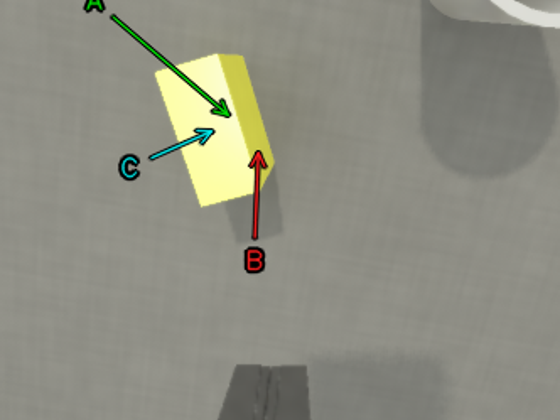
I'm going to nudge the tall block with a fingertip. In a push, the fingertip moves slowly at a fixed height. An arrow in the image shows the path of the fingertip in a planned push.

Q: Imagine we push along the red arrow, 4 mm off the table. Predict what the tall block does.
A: It slides, and turns counterclockwise by about 10° (seen from above).
